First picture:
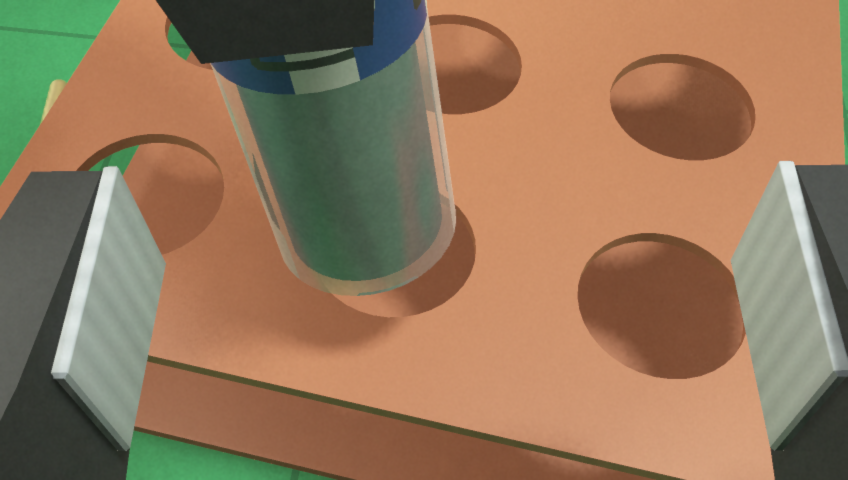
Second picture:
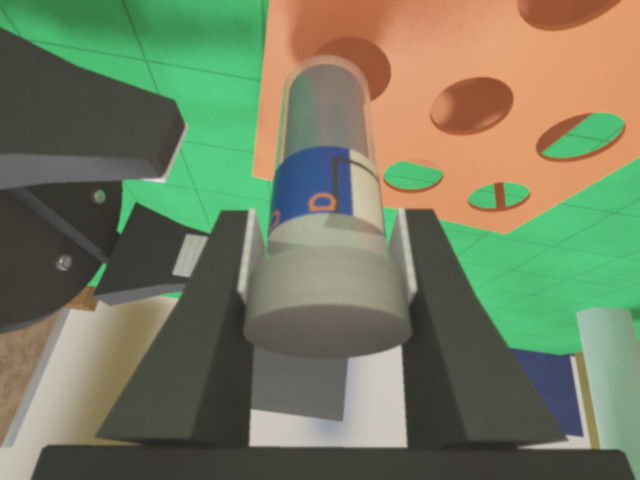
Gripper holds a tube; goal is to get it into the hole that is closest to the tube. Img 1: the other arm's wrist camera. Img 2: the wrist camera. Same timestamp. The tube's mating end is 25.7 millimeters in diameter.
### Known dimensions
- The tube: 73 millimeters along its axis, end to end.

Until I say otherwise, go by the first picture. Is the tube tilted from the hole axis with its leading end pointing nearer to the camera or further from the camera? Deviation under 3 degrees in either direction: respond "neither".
Nearer
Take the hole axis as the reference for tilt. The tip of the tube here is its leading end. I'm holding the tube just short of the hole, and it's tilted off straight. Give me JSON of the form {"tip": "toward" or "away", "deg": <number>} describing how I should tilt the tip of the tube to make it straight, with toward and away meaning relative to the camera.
{"tip": "away", "deg": 7}
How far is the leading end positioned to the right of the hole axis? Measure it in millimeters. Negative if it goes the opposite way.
-4
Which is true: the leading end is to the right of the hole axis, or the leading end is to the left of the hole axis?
Left
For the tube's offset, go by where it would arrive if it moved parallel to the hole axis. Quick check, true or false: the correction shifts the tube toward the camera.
False
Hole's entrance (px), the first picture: (394, 246)
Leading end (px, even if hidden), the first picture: (367, 229)
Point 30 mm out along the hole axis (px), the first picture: (393, 119)
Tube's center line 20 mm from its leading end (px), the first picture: (341, 125)
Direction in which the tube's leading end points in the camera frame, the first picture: [0.12, 0.65, 0.75]
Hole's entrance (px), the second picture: (349, 75)
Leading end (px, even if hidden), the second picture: (325, 95)
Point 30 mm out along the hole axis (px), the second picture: (340, 149)
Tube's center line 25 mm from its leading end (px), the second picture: (325, 154)
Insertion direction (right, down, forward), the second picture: [0.12, -0.90, 0.42]
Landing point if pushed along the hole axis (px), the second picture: (330, 63)
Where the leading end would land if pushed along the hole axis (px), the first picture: (370, 279)
